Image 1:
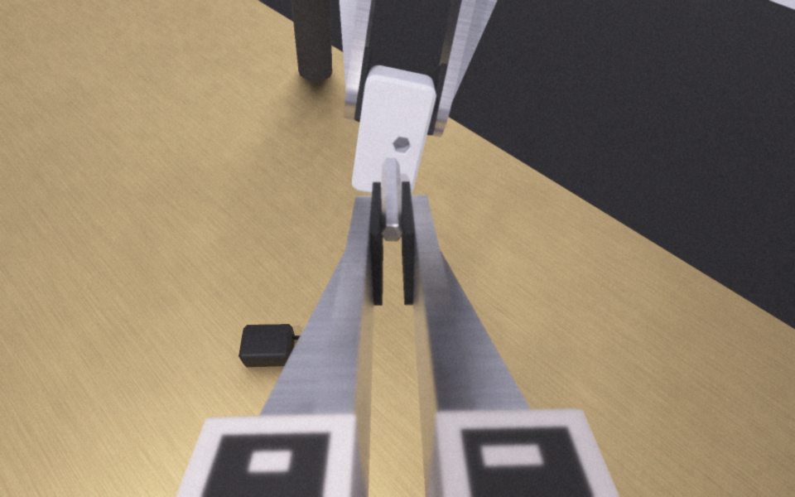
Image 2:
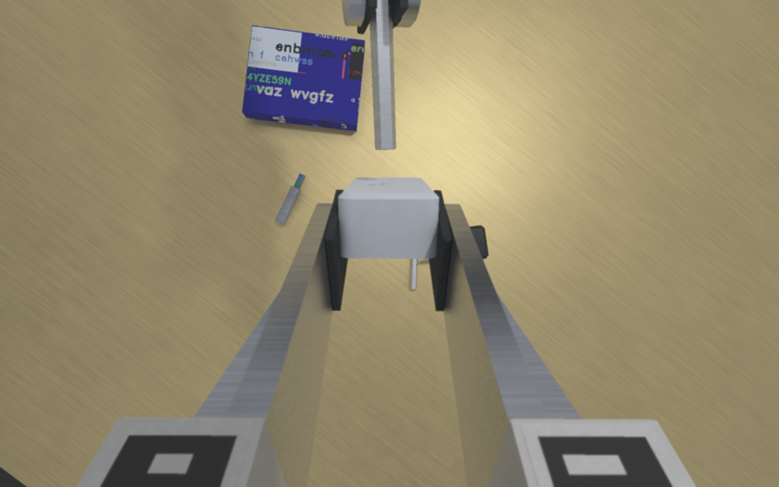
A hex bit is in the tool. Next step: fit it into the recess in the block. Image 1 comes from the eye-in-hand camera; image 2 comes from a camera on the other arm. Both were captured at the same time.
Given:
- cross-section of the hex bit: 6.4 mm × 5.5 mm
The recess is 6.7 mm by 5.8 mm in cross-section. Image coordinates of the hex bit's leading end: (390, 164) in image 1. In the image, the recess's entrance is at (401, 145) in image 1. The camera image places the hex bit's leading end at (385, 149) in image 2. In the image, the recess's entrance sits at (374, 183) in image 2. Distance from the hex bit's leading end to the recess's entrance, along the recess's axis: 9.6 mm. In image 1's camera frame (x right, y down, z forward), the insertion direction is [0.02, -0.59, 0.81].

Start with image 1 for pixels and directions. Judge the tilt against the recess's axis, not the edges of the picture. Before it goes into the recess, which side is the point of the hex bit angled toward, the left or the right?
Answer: It's angled toward the left.

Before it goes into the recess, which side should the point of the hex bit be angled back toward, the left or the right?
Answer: It should be angled back toward the right.

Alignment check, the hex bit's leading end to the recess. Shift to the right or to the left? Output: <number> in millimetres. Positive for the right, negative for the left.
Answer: 4

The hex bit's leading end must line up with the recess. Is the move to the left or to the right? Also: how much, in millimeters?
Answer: 4 mm right

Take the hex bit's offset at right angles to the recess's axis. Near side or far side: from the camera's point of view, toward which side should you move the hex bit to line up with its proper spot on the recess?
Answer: Near side

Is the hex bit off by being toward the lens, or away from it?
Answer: Away from the lens, 3 mm.

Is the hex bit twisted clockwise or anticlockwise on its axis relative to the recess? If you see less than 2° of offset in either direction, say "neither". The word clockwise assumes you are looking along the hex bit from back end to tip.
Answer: anticlockwise

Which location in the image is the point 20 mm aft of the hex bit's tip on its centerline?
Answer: (391, 191)

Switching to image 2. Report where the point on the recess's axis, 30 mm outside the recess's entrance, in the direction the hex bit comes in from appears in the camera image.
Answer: (374, 72)

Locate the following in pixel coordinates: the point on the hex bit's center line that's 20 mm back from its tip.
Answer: (383, 76)

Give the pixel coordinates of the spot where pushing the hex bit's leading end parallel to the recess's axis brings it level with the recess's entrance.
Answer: (385, 182)

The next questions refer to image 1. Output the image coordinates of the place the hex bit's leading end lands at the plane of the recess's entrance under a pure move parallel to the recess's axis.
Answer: (391, 153)

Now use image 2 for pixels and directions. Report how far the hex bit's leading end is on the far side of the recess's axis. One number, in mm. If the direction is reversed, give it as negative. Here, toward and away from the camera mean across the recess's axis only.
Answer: 4

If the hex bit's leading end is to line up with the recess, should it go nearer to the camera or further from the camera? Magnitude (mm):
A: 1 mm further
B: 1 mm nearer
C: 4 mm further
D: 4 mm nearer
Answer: D

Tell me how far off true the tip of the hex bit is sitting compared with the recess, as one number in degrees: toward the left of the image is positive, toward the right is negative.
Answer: -2°

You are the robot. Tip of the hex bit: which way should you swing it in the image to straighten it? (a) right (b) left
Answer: b
